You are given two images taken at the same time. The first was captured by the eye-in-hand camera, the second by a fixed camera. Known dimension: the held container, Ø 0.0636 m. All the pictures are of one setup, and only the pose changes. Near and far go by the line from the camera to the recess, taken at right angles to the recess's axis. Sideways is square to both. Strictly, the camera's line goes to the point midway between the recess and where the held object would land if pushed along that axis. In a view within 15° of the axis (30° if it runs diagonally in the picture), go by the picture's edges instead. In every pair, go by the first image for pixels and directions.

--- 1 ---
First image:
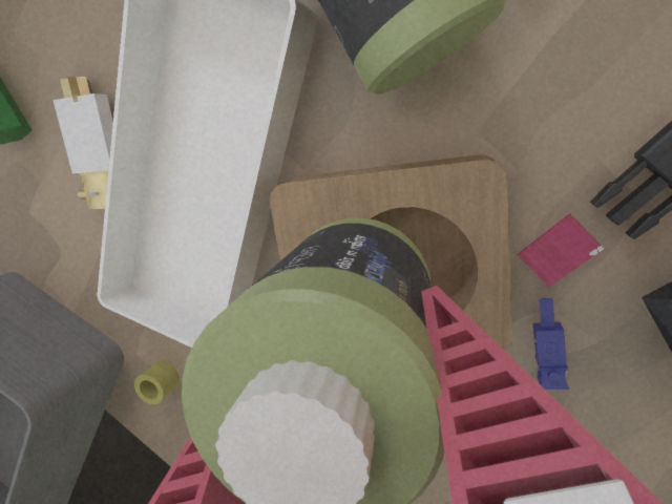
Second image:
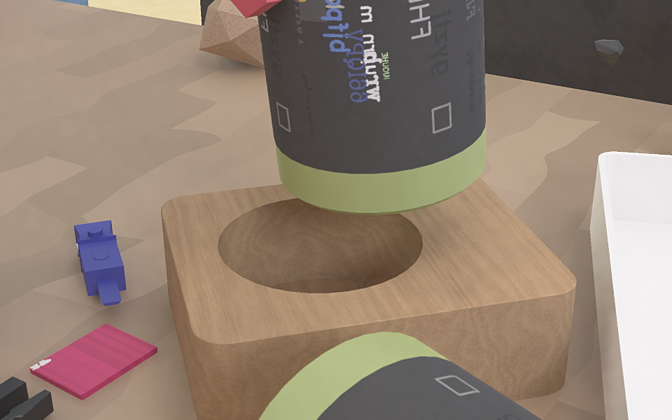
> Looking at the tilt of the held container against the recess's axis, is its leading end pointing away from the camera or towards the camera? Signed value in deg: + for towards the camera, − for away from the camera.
-4
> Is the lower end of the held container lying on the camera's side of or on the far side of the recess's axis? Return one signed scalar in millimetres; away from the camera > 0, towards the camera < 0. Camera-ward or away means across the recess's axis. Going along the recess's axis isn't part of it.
+8
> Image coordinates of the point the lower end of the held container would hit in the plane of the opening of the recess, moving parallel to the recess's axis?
(369, 269)
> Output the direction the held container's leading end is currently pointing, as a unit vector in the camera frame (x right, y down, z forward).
[0.18, -0.25, 0.95]

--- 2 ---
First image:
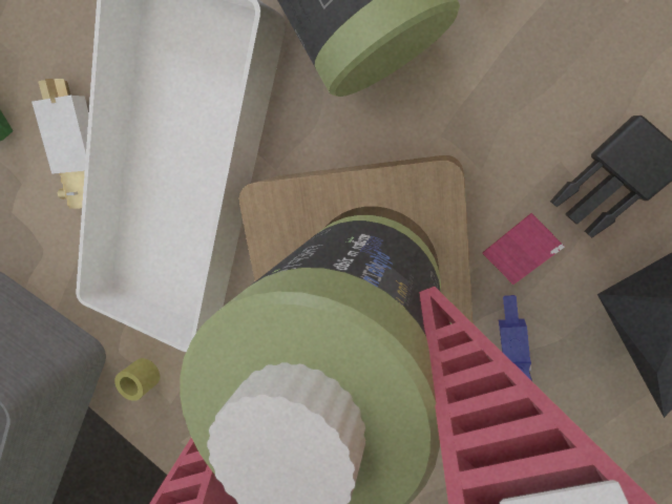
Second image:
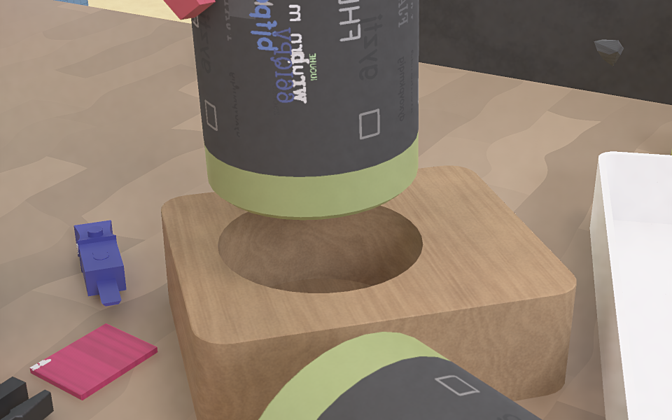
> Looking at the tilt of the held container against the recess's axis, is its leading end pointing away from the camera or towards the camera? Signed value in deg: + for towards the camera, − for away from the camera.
-2
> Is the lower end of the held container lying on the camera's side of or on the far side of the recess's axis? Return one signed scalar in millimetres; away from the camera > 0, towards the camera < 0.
-2
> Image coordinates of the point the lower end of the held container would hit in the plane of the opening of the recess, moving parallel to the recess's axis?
(377, 267)
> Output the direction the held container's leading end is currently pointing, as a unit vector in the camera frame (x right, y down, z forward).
[0.24, -0.26, 0.93]

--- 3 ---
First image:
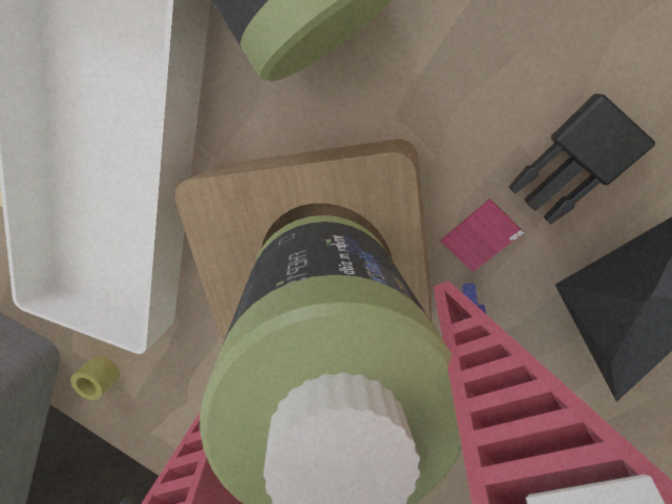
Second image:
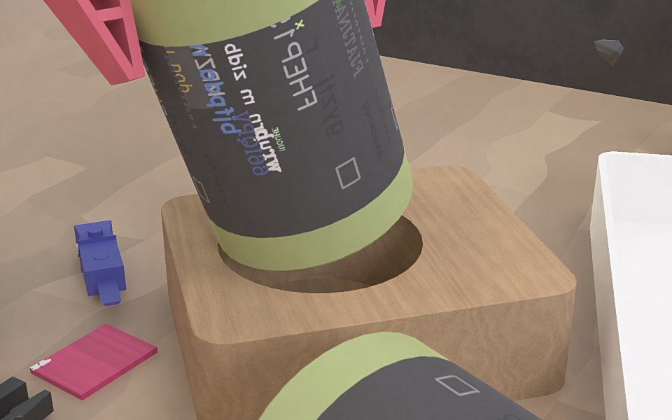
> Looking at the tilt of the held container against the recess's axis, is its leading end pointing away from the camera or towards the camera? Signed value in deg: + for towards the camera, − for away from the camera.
-14
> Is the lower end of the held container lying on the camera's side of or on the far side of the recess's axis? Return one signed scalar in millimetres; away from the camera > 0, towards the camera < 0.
+2
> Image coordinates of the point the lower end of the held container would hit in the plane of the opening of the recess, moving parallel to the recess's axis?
(327, 273)
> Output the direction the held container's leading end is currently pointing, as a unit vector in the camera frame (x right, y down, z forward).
[-0.07, -0.29, 0.96]

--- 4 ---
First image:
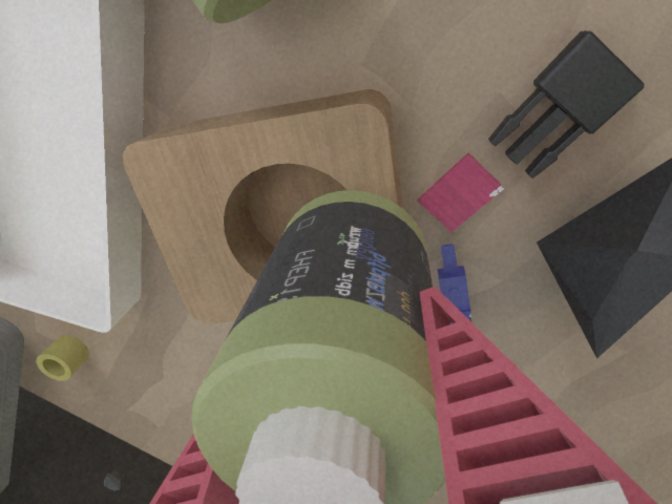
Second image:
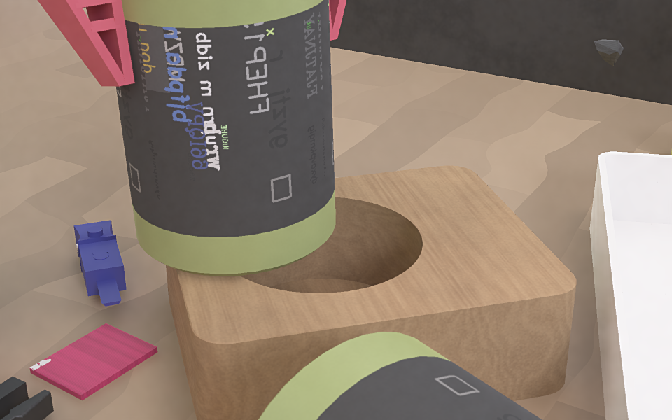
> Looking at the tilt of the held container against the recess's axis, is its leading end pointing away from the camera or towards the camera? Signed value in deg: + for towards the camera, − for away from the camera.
-1
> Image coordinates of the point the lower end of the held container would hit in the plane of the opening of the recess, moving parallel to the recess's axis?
(353, 256)
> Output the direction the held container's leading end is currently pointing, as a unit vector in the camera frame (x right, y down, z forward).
[0.12, -0.47, 0.87]

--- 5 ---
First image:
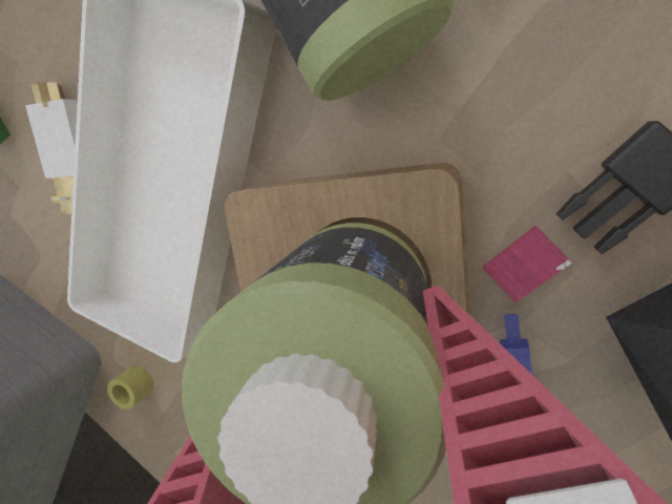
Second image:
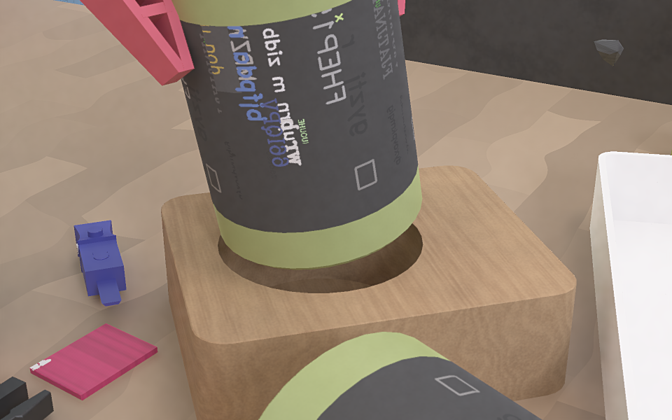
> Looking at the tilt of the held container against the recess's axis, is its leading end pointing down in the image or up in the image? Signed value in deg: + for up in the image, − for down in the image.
-5
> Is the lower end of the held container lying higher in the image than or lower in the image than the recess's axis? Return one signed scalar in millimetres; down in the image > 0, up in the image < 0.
0
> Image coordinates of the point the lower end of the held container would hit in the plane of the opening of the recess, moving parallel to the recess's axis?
(361, 284)
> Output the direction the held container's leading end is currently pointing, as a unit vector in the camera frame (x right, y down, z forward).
[0.16, -0.21, 0.96]
